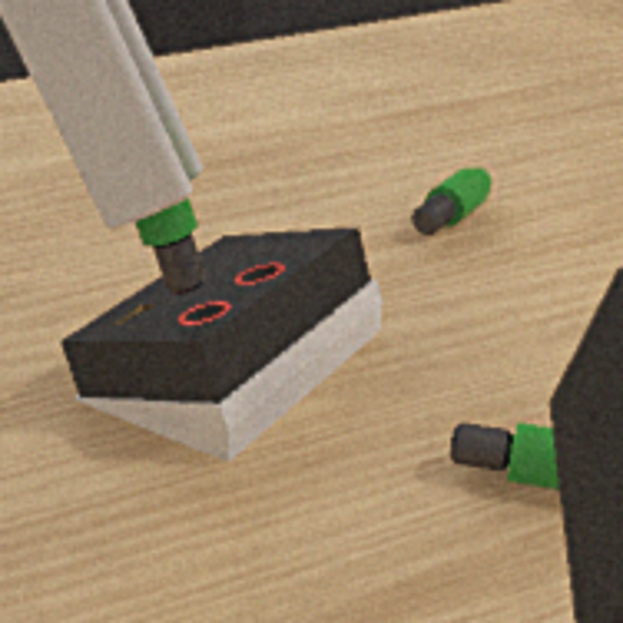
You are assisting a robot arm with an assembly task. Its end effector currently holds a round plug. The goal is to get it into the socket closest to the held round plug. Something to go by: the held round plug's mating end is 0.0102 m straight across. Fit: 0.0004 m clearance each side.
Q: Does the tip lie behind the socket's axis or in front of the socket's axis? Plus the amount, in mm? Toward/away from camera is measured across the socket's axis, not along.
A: Can't tell exactly from this view: probably between 9.0 mm in front and 2.0 mm behind. A closer look or another angle would help.
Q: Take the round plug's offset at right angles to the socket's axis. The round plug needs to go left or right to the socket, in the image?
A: Right
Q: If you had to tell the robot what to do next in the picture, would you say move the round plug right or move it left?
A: I'd say move it right.
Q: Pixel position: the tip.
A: [188, 288]
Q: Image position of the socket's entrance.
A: [204, 313]
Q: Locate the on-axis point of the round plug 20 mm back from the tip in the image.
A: [162, 210]
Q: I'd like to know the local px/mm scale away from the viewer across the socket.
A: 1.2
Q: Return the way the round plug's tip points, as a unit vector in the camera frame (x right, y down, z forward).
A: [0.31, 0.86, 0.41]
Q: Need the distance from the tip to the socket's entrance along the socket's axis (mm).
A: 8.6 mm
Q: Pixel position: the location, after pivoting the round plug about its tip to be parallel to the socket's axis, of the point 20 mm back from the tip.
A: [165, 209]
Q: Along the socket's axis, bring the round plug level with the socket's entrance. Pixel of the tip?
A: [198, 320]
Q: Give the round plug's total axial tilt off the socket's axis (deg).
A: 2.3°
